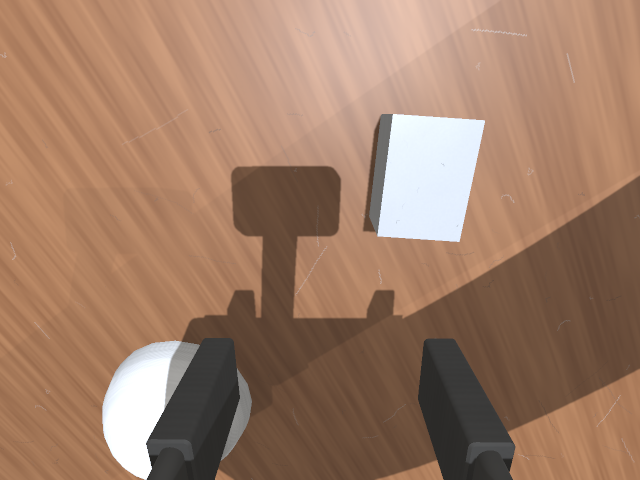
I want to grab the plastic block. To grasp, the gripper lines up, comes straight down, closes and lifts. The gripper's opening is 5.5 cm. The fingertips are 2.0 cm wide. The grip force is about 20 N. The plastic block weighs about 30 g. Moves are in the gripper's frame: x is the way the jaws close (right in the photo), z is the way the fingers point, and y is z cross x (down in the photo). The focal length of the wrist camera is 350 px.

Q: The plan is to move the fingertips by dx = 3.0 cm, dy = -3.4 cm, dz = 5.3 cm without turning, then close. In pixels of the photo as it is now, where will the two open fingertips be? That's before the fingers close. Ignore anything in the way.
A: [332, 213] and [467, 212]

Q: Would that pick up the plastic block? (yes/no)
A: yes

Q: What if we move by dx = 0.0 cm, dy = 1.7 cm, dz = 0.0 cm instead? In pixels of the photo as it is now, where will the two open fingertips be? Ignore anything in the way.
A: [242, 412] and [415, 413]

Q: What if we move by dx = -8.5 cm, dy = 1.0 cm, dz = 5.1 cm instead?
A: [80, 309] and [200, 309]

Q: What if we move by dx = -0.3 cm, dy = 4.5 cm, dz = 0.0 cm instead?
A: [241, 475] and [400, 477]

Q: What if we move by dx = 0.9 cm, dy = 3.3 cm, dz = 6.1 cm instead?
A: [290, 339] and [400, 340]

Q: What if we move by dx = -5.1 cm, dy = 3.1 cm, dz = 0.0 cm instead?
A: [94, 444] and [257, 445]
